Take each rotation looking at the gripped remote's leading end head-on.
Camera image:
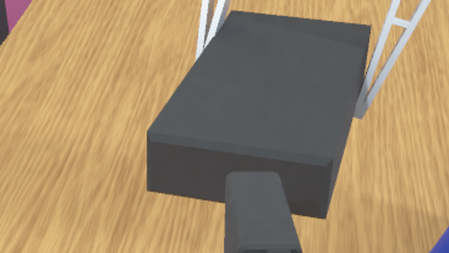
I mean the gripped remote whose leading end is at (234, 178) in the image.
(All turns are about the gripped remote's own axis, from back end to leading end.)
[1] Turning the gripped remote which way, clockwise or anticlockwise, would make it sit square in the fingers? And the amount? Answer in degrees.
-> clockwise, 11°

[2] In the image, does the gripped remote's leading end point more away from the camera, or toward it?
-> toward

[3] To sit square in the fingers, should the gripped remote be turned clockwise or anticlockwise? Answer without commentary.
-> clockwise
